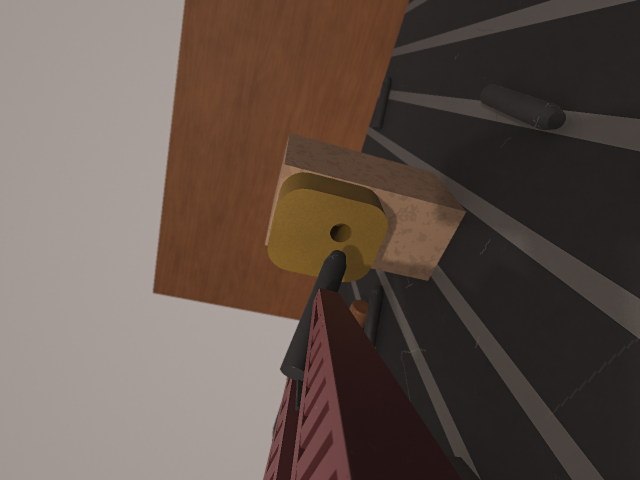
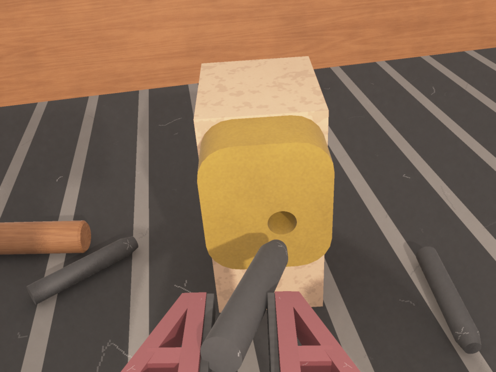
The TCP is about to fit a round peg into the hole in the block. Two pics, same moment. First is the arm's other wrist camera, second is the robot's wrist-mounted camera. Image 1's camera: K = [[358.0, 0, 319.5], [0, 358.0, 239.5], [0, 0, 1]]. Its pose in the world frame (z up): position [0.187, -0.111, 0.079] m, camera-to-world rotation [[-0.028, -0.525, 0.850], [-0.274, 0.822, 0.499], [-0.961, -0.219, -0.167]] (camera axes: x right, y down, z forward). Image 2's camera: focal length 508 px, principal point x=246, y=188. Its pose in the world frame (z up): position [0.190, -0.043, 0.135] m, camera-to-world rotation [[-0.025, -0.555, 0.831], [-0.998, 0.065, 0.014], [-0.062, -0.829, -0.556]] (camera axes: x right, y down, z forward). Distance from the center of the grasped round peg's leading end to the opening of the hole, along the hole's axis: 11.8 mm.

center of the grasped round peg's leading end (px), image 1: x=338, y=255
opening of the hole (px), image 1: x=340, y=233
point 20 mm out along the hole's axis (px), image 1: x=345, y=265
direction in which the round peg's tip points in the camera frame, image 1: [0.30, -0.66, 0.69]
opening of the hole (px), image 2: x=282, y=223
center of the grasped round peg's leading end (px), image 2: x=277, y=248
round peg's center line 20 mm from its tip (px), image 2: x=256, y=288
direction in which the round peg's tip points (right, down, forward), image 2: [0.28, -0.32, 0.91]
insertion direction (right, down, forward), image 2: [-0.02, -0.56, 0.83]
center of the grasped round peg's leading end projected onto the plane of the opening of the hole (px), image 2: x=273, y=220
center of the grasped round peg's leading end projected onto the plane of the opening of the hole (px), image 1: x=336, y=237
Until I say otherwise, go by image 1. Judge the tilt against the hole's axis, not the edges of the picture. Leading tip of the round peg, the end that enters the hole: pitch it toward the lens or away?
Away
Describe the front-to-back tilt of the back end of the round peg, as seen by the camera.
Leaning away from the camera
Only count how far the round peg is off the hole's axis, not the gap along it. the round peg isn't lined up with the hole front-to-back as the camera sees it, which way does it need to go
forward, toward the camera
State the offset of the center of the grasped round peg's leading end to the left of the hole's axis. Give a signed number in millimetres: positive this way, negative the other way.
1.9
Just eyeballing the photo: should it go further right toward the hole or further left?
It should go further right.
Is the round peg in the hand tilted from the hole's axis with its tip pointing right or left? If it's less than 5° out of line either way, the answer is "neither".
right
